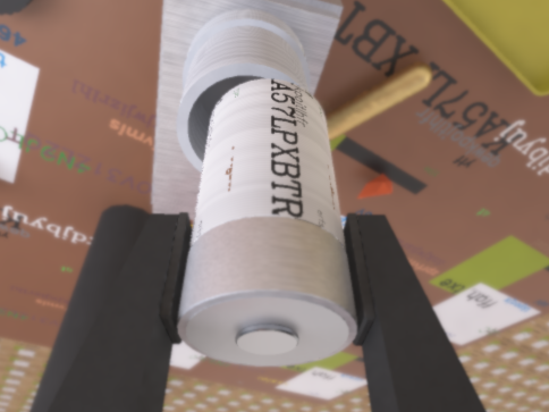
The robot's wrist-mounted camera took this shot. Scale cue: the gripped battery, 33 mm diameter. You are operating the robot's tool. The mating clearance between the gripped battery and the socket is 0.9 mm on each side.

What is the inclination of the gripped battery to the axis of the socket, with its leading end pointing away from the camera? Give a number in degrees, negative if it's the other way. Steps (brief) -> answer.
Leading end at [267, 131]
50 mm back along its center line: [267, 284]
If it were straight, that would be at [277, 266]
The difference has a component of 19.2 px away from the camera
At about 3.22 px/mm, that's 19.2 / 3.22 = 6.0 mm
Its rear end leans asin(6.0 / 50) = 7° that way, so its leading end points towards the camera
Answer: -7

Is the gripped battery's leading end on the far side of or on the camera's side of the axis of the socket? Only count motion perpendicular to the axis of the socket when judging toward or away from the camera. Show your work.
Leading end at [267, 131], socket at [246, 133]
Gap along the axis ≈ 4.0 mm
Pushed straight in, it lands at [267, 124]
Its miss has a component of 8.0 px towards the camera
Scale that way ≈ 3.03 px/mm
Offset = 8.0 / 3.03 = 2.6 mm
Answer: Camera's side

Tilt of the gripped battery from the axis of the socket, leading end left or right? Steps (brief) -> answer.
Leading end at [267, 131]
50 mm back along its center line: [267, 284]
If it were straight, that would be at [277, 266]
The difference has a component of 10.7 px left
At about 5.09 px/mm, that's 10.7 / 5.09 = 2.1 mm
Its rear end leans asin(2.1 / 50) = 2° that way, so its leading end points right
Answer: Right

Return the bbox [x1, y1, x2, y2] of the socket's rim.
[187, 75, 305, 180]

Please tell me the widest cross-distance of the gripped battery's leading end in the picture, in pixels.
116

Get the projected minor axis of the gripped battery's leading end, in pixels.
95

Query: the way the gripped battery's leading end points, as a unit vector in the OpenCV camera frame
[0.01, -0.77, 0.64]

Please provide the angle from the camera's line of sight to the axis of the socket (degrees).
30

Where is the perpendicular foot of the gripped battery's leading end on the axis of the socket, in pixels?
[246, 140]
